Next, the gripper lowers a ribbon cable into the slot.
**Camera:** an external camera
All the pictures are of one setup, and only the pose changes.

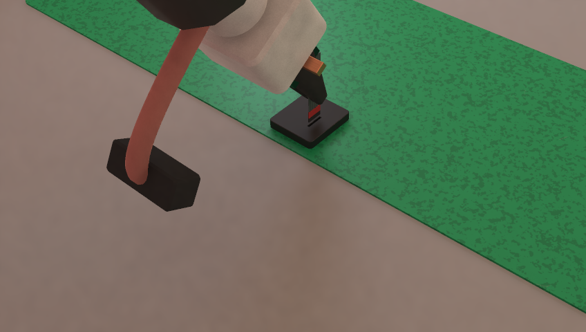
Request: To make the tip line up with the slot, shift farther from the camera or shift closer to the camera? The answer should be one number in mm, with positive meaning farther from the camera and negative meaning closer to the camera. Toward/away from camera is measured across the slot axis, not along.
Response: 0.0
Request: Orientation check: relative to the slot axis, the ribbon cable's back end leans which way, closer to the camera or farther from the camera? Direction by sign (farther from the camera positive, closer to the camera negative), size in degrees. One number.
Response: 0
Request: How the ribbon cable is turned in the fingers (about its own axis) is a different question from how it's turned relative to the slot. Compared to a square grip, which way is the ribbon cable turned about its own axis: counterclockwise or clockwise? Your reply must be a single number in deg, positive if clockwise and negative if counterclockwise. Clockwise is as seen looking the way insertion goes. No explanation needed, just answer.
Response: 0
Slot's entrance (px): x=314, y=121

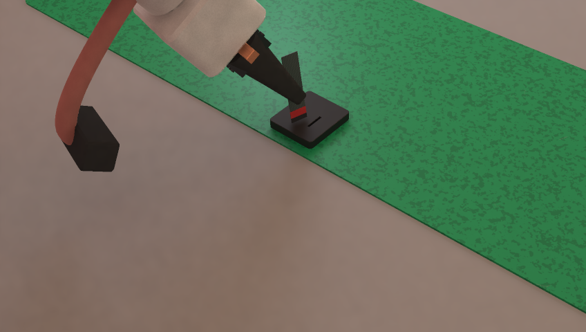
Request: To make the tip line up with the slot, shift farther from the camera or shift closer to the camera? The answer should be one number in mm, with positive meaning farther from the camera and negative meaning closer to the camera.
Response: -1.0
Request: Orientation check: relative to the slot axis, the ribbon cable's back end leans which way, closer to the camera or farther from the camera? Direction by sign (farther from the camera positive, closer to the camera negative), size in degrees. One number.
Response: 6
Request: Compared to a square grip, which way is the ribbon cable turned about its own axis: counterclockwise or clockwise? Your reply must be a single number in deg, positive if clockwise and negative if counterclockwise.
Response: 0
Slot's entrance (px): x=314, y=121

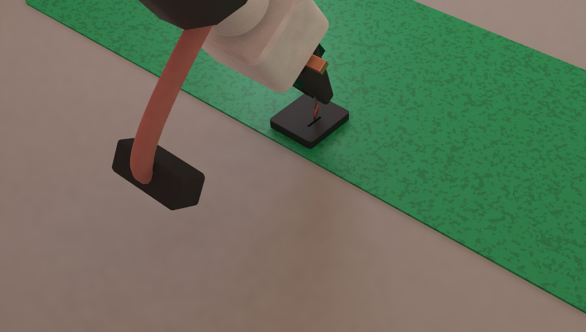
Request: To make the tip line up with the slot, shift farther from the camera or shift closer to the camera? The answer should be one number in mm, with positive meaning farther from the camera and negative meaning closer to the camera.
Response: -4.0
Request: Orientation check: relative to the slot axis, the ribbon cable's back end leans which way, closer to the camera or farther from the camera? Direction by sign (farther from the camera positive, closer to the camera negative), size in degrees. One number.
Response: 0
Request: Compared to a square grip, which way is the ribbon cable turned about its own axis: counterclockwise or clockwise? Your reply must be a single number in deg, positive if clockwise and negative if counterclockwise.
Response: -27
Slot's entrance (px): x=314, y=121

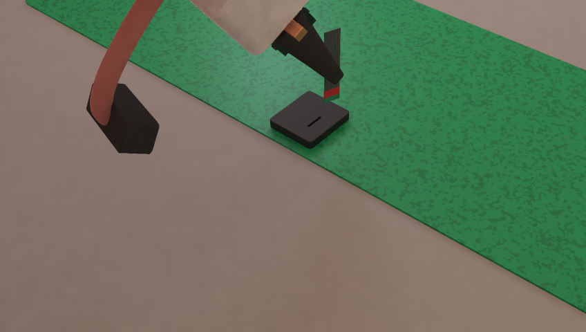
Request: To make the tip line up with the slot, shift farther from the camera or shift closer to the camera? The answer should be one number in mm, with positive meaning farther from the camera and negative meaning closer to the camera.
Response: 8.2
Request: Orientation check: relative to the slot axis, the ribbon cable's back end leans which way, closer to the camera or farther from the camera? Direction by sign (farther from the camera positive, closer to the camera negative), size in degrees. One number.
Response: 6
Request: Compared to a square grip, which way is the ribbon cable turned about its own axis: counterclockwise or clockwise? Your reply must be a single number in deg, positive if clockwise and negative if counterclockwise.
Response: 0
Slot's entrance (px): x=314, y=121

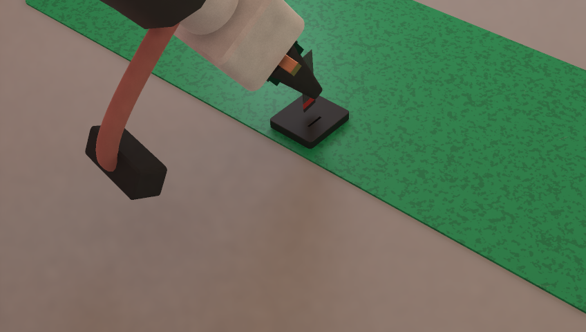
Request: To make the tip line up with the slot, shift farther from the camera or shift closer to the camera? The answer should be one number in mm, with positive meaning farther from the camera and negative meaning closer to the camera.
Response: -11.1
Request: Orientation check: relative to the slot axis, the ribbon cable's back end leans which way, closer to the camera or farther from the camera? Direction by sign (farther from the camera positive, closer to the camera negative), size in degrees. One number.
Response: -10
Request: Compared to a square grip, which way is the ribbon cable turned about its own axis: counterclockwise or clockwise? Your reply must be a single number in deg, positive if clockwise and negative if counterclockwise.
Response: -8
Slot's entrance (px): x=314, y=121

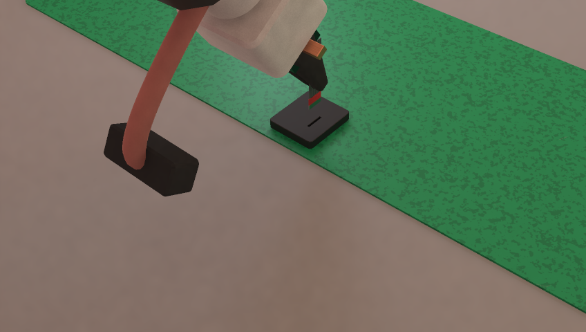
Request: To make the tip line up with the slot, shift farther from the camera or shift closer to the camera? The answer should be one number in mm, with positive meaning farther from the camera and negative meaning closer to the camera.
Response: 0.0
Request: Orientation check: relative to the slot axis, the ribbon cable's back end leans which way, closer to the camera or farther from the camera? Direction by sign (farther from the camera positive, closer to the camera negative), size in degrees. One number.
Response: 0
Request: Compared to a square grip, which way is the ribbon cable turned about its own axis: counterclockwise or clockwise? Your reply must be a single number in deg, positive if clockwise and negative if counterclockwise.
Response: 0
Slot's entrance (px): x=314, y=121

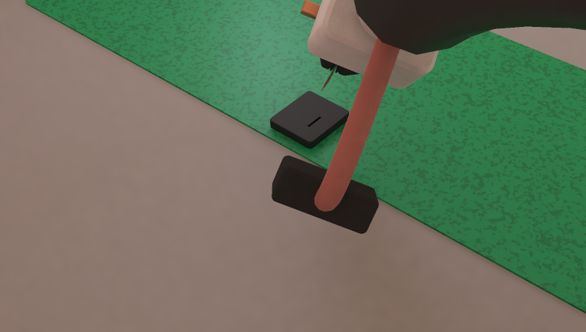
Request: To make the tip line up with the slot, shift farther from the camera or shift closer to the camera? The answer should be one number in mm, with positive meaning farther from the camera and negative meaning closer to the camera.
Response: -9.3
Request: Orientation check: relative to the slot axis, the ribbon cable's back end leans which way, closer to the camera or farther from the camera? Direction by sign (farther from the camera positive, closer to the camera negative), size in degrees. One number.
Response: -6
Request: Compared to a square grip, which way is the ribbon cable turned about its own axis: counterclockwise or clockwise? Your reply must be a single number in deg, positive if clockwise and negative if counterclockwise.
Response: 16
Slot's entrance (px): x=314, y=121
